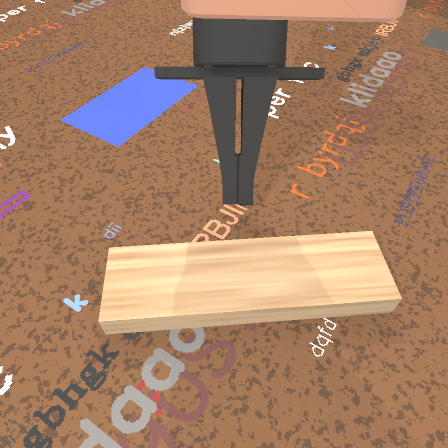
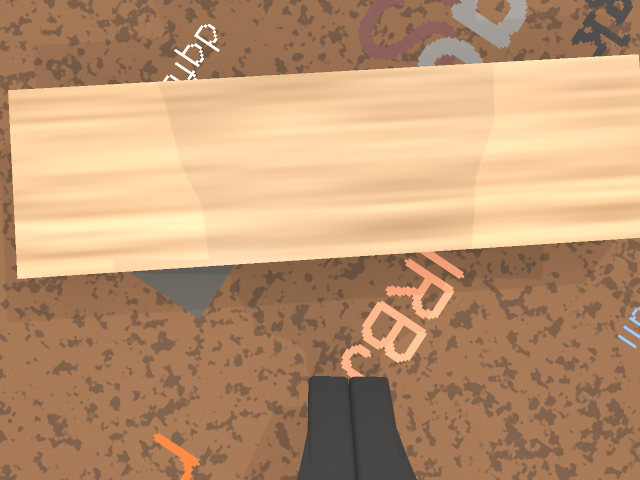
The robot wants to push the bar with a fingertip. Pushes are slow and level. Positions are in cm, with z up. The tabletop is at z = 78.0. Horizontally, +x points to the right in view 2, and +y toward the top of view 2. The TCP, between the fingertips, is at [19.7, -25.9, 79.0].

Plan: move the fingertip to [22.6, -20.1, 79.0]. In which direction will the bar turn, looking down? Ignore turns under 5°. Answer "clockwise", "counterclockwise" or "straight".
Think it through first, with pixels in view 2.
The push goes from [347, 393] to [461, 156].
In view 2, it goes mostly up.
The center of mass is at [332, 169].
The push's line passes right of the center of mass.
Pushing up, right of the center of mass, turns it counterclockwise.
Answer: counterclockwise
